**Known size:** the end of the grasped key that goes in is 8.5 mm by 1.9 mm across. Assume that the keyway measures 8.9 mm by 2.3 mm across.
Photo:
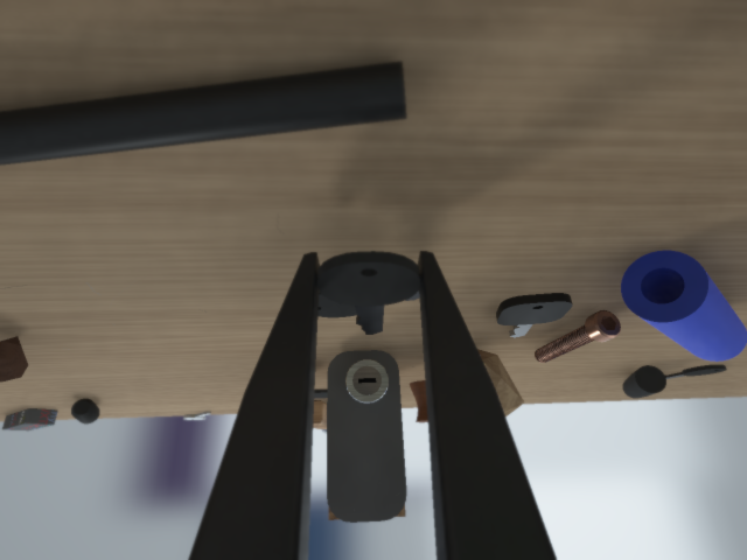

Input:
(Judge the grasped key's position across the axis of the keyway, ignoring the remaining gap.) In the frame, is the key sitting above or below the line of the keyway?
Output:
Above
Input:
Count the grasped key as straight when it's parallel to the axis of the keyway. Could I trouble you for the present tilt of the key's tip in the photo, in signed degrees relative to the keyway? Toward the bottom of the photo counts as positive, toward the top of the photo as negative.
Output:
+2°
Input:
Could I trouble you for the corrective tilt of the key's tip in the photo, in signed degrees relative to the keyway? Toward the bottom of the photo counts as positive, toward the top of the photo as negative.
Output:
-2°
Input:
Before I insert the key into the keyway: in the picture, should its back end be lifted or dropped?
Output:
Dropped
